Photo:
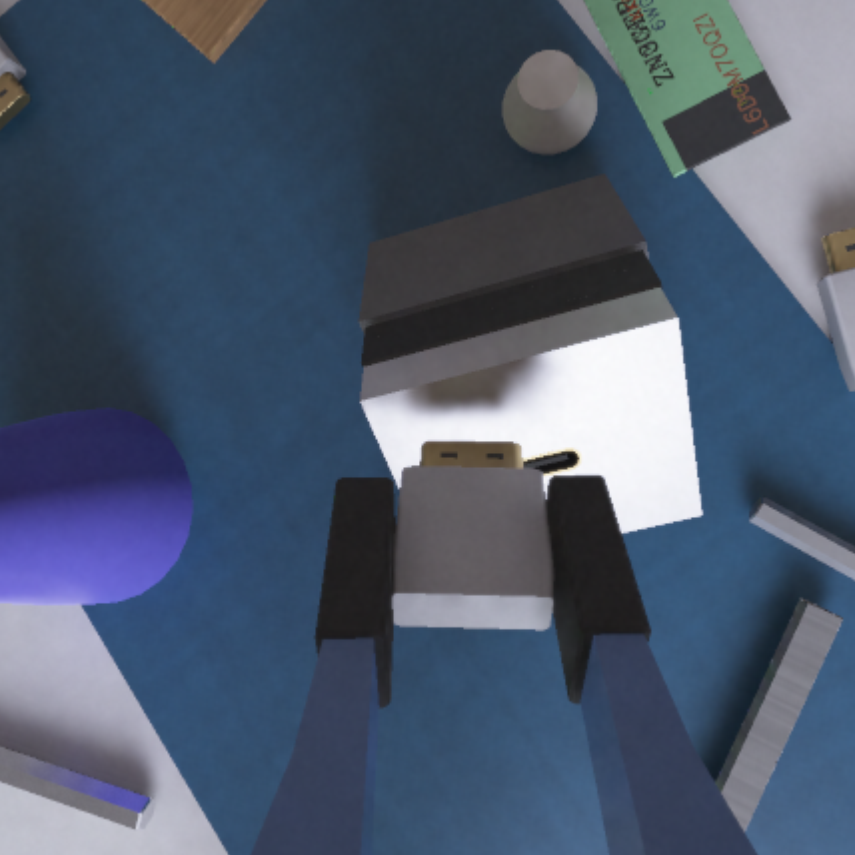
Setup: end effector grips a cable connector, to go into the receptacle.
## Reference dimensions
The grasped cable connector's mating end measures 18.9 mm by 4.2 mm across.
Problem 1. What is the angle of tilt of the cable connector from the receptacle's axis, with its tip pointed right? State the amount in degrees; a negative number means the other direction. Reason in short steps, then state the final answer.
Tip at (471,448)
30 mm back along its center line: (472,573)
If it were straight, that would be at (482,570)
The difference has a component of 10.8 px left
At about 6.47 px/mm, that's 10.8 / 6.47 = 1.7 mm
Its back end leans asin(1.7 / 30) = 3° that way, so its tip points right
Answer: 3
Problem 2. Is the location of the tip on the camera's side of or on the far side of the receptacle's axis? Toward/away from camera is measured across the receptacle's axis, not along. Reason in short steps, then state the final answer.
Tip at (471,448), receptacle at (531,467)
Gap along the axis ≈ 7.8 mm
Pushed straight in, it lands at (469,423)
Its miss has a component of 52.6 px towards the camera
Scale that way ≈ 3.89 px/mm
Offset = 52.6 / 3.89 = 13.5 mm
Answer: camera's side
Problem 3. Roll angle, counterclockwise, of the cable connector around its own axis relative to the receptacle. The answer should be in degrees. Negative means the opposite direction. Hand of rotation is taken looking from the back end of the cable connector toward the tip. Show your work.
Across its tip, its midline runs from (421,447) to (521,449)
Matched to the receptacle, that would run from (423,458) to (520,438)
So it's rolled about 17° clockwise
Answer: -17
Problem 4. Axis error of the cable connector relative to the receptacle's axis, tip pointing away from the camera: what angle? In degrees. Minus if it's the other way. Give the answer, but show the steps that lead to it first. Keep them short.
If it were straight, the cable connector would be seen about 39° from end-on
It's seen about 40° from end-on
Its back end leans 40 - 39 = 1° away from the camera, so its tip points towards the camera
Answer: -1
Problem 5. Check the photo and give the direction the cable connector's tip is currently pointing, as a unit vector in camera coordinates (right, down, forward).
[0.03, -0.61, 0.79]
